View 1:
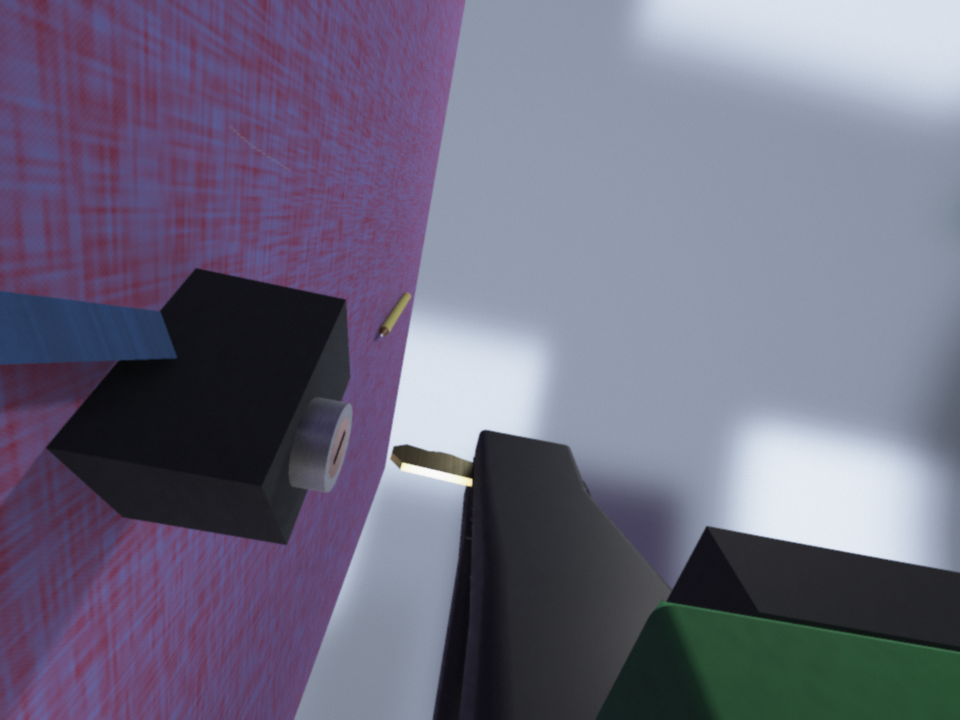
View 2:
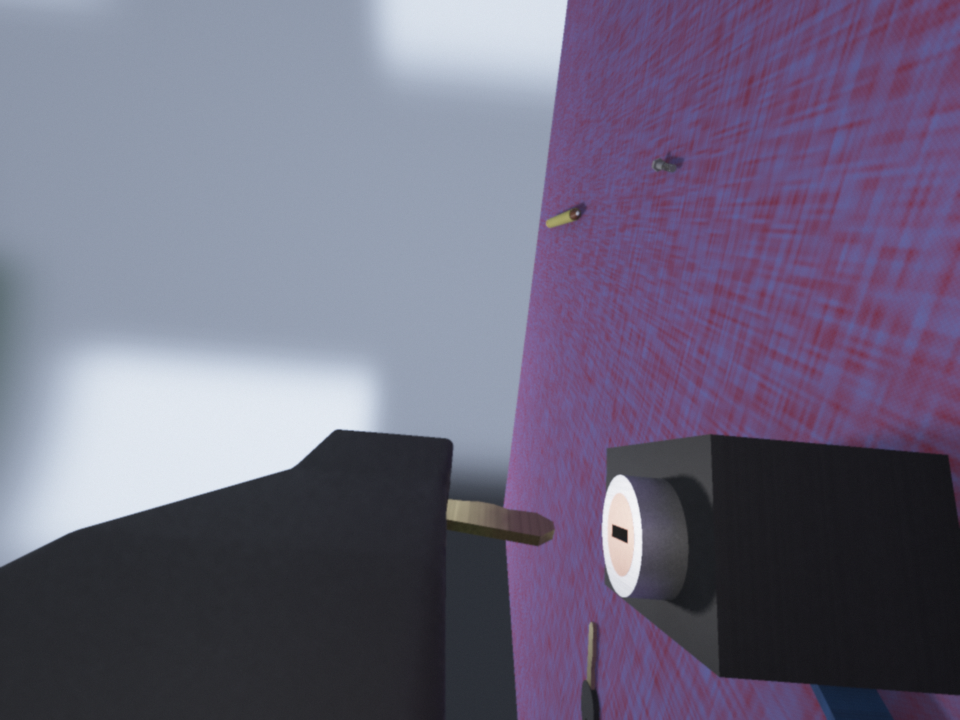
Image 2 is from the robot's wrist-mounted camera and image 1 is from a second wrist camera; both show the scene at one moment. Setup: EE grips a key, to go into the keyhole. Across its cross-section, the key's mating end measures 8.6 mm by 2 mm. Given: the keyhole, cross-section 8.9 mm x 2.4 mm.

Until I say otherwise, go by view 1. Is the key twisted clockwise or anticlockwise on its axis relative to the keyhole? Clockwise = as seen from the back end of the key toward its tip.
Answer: Clockwise
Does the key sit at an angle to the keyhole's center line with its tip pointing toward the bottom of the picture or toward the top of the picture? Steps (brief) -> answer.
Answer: Tip at (391, 452)
10 mm back along its center line: (432, 462)
If it were straight, that would be at (432, 460)
The difference has a component of 2.0 px toward the bottom of the picture
At about 4.25 px/mm, that's 2.0 / 4.25 = 0.5 mm
Its back end leans asin(0.5 / 10) = 3° that way, so its tip points toward the top of the picture
Answer: Up
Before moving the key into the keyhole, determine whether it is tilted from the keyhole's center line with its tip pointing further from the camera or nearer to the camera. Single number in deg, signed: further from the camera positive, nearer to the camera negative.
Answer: -5
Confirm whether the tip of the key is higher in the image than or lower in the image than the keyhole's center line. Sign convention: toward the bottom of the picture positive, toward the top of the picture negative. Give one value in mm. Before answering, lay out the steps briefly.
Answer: Tip at (391, 452), keyhole at (339, 447)
Gap along the axis ≈ 12.3 mm
Pushed straight in, it lands at (340, 443)
Its miss has a component of 4.2 px toward the top of the picture
Scale that way ≈ 4.34 px/mm
Offset = 4.2 / 4.34 = 1.0 mm
Answer: -1.0
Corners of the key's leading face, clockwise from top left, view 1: (393, 446), (391, 452), (389, 459), (391, 452)
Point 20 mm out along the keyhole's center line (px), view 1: (422, 462)
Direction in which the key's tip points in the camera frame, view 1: [-0.96, -0.26, -0.14]
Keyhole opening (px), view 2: (619, 533)
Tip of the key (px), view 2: (552, 530)
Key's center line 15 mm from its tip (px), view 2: (473, 515)
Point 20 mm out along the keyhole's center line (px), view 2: (512, 524)
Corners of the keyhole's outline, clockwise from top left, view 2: (612, 523), (628, 529), (628, 544), (611, 536)
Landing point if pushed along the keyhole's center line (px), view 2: (618, 535)
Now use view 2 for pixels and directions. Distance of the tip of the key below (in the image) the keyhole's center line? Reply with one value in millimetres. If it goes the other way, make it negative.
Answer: +0.4
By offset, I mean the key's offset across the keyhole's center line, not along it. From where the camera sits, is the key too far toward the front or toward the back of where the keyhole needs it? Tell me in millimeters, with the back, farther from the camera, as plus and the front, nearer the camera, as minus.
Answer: +0.9 mm
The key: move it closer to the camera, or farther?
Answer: Closer
